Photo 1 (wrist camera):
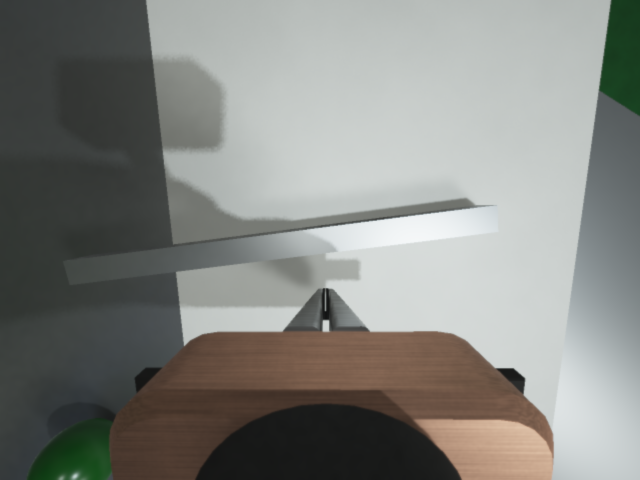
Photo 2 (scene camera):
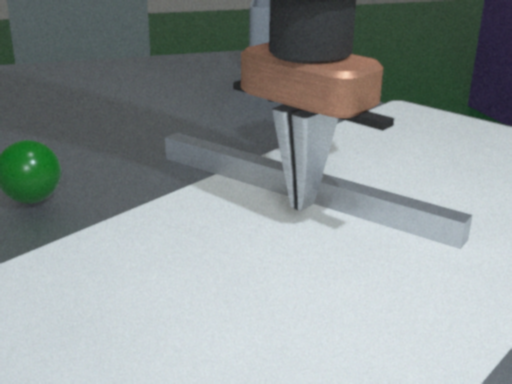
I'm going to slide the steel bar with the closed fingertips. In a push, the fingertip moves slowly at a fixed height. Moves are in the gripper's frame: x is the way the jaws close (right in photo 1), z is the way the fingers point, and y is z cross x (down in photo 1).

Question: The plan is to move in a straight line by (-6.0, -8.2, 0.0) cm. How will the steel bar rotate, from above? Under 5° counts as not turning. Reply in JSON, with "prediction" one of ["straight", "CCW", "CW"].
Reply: {"prediction": "CCW"}

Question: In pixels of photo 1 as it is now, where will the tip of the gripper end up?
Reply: (229, 175)

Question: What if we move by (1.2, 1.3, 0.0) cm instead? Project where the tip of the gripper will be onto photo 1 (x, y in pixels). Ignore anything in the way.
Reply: (342, 317)

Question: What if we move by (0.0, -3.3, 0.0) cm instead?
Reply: (325, 251)

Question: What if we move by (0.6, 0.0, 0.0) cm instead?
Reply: (335, 299)
